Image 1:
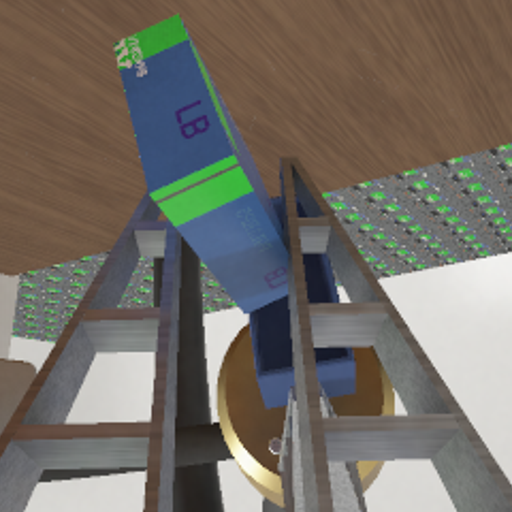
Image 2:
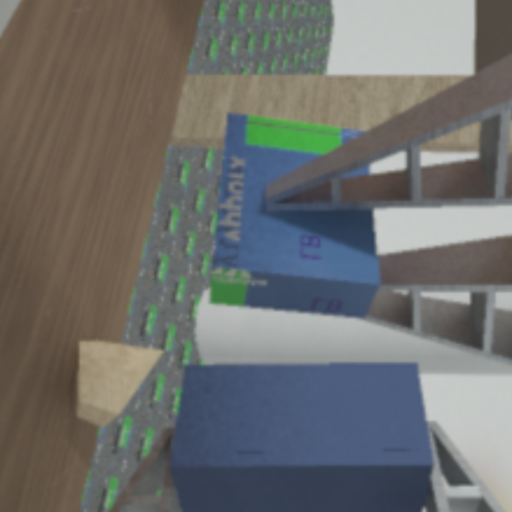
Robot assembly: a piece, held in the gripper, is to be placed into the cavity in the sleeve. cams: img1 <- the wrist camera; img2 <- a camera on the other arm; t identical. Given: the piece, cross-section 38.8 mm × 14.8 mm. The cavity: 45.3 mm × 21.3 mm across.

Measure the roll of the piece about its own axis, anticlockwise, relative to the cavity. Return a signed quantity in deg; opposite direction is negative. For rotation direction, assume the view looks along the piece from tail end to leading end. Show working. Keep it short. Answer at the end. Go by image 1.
Across its leading end, its midline runs from [220, 238] to [275, 213]
Matched to the cavity, that would run from [219, 233] to [277, 217]
So it's rolled about 11° anticlockwise
Final answer: 11
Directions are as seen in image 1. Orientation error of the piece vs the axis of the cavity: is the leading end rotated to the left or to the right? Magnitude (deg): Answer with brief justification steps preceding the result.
Leading end at [248, 225]
50 mm back along its center line: [171, 100]
If it were straight, that would be at [217, 89]
The difference has a component of 47.6 px to the left
At about 5.41 px/mm, that's 47.6 / 5.41 = 8.8 mm
Its tail end leans asin(8.8 / 50) = 10° that way, so its leading end points to the right
Final answer: right, 10°
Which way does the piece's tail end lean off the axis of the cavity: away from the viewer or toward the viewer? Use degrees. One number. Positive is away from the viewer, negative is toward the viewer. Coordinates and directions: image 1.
0
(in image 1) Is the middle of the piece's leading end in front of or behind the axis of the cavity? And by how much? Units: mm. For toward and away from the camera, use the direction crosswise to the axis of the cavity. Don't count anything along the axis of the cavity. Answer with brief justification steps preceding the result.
Image 1: leading end at [248, 225], cavity at [287, 273]
Image 2: leading end at [292, 294], cavity at [301, 397]
Let g be the gap along the axis, d the offset away from image 1's camera, and s the offset to the right in image 1
s ≈ -7.6 mm
In image 1 it looks 11.9 mm out along the axis: 0.42 g + 0.9 d + 0.05 s = 11.9
In image 2 it looks 24.1 mm out along the axis: 0.8 g - 0.6 s = 24.1
Solving: g = 24.4 mm, d = 2.2 mm
Final answer: behind, 2.2 mm
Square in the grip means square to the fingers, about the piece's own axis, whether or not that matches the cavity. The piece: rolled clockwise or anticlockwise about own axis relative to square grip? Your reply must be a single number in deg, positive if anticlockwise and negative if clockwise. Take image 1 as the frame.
17
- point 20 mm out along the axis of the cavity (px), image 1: [282, 237]
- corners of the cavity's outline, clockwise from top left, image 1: [237, 206], [309, 194], [348, 356], [261, 372]
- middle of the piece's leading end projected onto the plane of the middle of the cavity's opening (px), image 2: [291, 375]
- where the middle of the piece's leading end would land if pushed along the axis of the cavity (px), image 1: [258, 271]
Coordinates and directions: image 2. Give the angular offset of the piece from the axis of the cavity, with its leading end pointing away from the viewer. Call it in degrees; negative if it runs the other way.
10
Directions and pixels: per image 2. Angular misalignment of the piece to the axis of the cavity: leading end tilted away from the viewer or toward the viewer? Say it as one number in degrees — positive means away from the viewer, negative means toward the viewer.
10
